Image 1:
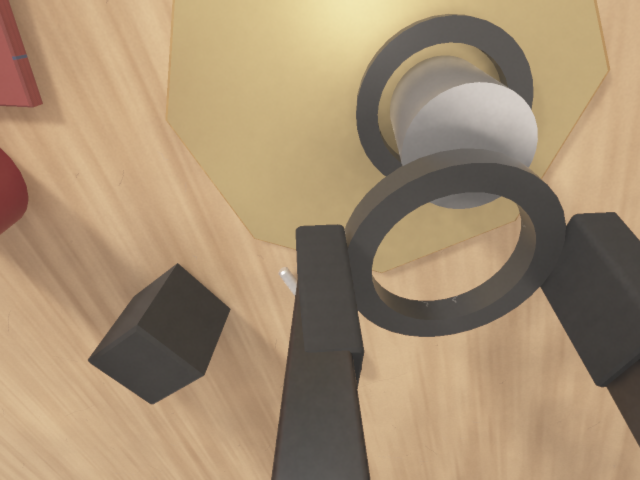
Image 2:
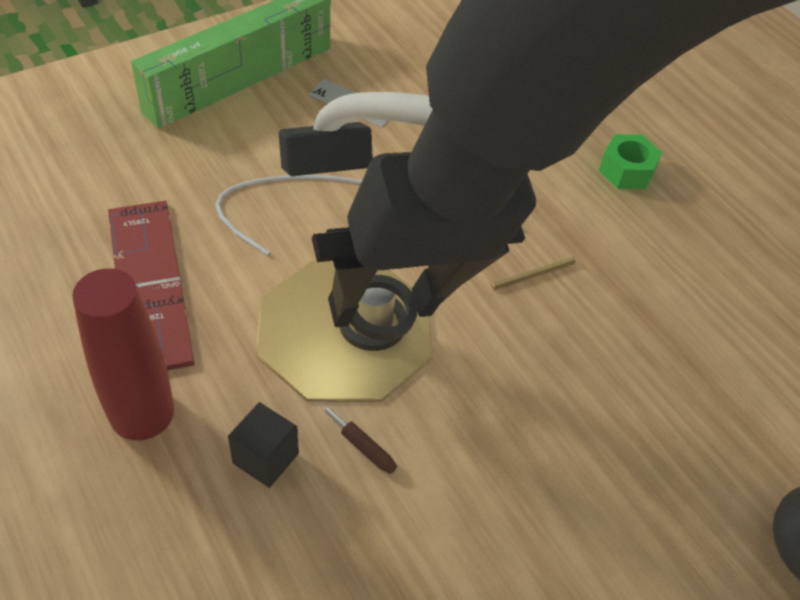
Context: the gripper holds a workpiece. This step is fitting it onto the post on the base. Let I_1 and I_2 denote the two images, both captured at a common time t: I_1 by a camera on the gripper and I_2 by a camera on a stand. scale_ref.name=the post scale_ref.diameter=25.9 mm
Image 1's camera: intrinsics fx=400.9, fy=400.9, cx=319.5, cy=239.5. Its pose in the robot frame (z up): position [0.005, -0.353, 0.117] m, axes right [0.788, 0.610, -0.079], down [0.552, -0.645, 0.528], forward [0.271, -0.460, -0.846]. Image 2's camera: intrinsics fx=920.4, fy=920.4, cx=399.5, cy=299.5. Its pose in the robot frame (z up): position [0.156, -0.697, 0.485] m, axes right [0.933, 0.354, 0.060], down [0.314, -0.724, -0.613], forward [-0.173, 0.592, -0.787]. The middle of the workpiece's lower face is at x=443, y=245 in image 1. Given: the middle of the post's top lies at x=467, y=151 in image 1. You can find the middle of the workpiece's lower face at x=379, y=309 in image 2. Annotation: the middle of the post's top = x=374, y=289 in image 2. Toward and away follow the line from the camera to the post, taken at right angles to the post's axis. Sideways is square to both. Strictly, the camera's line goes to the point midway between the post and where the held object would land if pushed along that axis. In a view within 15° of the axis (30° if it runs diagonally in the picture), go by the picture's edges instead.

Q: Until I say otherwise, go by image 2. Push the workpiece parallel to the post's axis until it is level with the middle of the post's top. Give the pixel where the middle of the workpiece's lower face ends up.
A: x=379, y=314

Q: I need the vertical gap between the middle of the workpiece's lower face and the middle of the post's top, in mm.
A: 5 mm

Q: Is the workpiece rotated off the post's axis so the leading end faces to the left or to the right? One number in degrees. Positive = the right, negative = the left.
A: -10

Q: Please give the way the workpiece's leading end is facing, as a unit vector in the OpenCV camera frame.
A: [-0.23, 0.58, 0.78]

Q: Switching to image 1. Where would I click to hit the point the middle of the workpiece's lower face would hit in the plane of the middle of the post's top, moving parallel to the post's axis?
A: x=439, y=233

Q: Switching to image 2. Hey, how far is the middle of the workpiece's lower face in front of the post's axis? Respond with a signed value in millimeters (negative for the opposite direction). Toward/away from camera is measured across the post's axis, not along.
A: 19

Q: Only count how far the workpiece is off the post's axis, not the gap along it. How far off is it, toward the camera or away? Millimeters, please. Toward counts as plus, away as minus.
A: +19 mm

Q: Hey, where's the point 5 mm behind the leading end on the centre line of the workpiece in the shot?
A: x=381, y=305

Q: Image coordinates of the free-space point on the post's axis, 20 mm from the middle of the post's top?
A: x=376, y=269

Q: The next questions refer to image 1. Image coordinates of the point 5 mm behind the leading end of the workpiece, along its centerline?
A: x=450, y=260

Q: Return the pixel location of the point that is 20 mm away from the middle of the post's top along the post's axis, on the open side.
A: x=497, y=194

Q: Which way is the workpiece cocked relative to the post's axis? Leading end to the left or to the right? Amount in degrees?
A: left, 5 degrees
